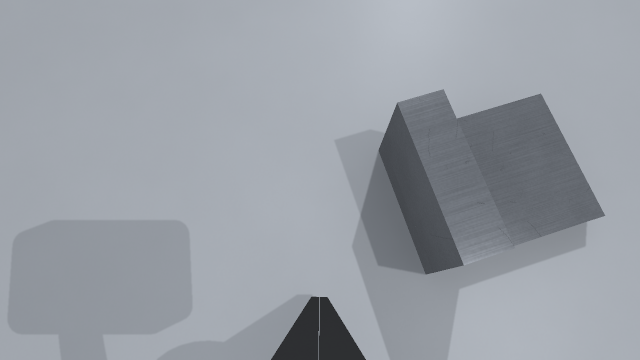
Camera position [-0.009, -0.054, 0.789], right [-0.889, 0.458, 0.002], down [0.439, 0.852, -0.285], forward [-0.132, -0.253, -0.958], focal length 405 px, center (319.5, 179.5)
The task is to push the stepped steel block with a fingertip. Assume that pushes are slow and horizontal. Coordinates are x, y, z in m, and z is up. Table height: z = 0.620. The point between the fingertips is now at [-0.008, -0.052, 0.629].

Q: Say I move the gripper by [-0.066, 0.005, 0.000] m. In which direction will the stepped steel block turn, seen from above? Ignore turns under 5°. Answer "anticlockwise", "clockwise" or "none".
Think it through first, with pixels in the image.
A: The push goes from [319, 308] to [474, 238].
In the image, it goes mostly right.
The center of mass is at [467, 182]. Projected to the push's height, it's at [462, 186].
The push's line passes below the center of mass.
Pushing right, below the center of mass, turns it counterclockwise.
Answer: anticlockwise
